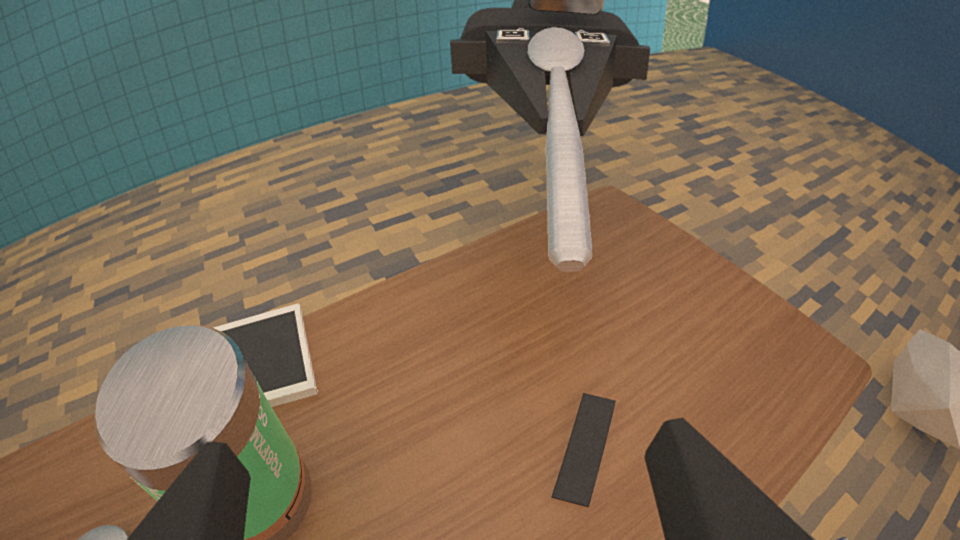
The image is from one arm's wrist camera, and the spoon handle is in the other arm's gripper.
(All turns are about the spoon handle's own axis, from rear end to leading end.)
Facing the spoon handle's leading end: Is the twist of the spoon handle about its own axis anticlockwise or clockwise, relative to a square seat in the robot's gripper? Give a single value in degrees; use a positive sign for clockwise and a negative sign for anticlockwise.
-5
